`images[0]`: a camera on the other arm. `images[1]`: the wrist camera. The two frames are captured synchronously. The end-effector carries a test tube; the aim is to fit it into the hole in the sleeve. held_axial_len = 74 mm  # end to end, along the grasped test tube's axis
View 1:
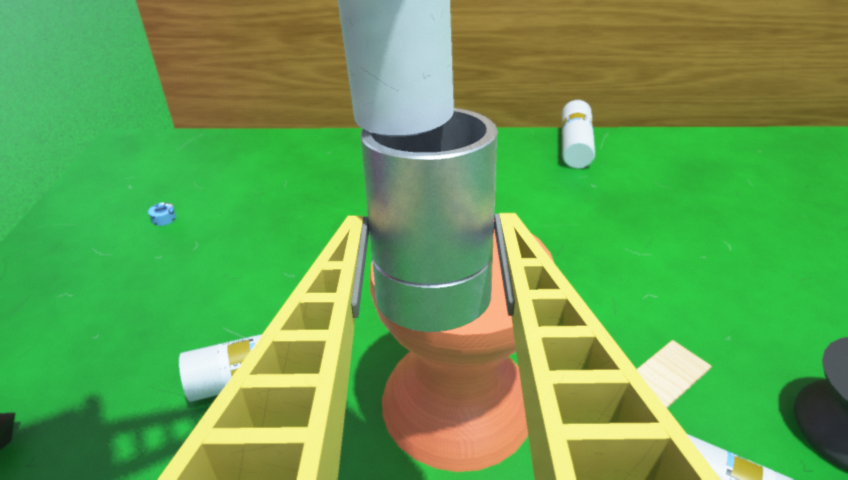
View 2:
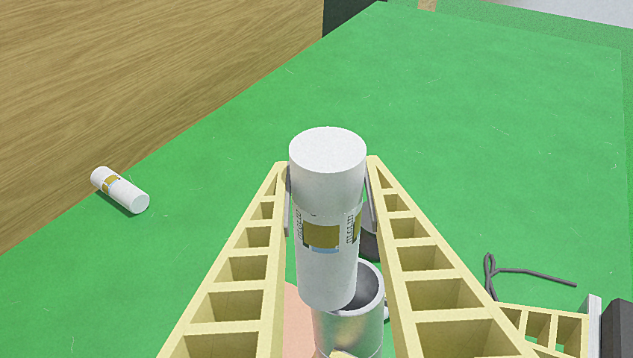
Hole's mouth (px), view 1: (428, 129)
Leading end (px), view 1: (404, 116)
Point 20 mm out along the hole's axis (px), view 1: (426, 45)
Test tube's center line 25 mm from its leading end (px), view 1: (395, 14)
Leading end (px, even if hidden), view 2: (326, 287)
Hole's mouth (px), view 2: (346, 283)
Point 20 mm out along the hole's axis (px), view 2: (345, 251)
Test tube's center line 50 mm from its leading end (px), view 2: (327, 202)
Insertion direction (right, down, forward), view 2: [0.07, 0.80, 0.60]
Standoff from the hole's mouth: 1 mm
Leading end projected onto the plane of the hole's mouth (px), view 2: (326, 289)
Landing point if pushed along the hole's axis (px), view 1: (404, 120)
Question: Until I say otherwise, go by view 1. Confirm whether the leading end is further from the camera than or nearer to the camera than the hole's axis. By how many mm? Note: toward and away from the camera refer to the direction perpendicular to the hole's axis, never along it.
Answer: Further, 7 mm
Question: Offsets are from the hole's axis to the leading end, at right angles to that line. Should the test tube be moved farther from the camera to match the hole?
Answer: No
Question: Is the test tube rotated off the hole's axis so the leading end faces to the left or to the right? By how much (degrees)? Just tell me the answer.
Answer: Right, 2°
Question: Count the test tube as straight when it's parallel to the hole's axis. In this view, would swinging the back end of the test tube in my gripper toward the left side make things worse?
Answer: Yes
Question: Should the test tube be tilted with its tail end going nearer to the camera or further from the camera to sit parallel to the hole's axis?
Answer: Further
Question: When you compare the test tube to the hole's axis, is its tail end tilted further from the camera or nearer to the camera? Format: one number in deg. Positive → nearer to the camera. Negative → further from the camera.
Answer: 4
